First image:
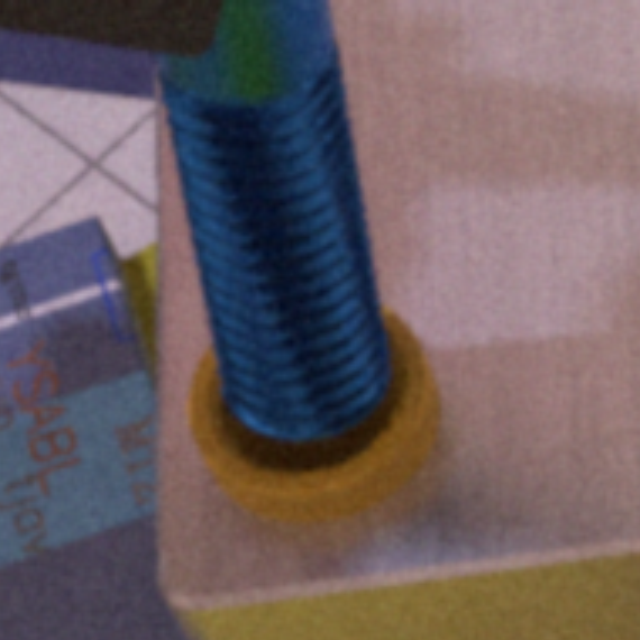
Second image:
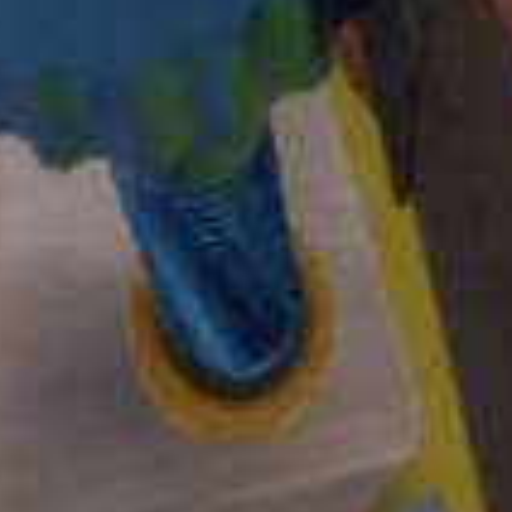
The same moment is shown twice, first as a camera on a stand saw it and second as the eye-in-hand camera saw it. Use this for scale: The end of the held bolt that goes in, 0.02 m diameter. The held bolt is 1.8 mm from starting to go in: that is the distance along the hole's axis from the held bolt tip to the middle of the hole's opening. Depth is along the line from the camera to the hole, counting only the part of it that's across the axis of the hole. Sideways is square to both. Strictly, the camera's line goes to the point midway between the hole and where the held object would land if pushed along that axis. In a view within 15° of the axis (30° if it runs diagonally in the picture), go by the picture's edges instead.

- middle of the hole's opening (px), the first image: (307, 389)
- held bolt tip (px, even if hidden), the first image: (307, 381)
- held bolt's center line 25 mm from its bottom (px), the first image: (280, 236)
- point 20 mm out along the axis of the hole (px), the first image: (263, 294)
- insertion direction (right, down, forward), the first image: [0.05, 0.46, 0.88]
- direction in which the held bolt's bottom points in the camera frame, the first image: [-0.06, 0.59, 0.81]
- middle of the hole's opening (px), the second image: (230, 306)
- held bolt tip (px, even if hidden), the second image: (231, 299)
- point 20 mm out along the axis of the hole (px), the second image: (239, 264)
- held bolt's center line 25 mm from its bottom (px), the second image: (211, 222)
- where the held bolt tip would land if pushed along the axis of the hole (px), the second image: (230, 302)
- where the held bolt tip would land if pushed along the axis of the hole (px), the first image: (311, 389)
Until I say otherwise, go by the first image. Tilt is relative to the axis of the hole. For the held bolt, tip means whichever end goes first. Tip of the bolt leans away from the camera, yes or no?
No
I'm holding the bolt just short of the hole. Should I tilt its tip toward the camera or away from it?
Away from the camera.
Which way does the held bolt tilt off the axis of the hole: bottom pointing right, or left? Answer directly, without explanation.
left
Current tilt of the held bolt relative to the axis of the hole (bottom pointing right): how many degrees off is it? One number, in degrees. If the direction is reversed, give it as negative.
-9
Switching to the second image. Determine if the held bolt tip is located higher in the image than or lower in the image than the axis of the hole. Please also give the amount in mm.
0.5 mm higher
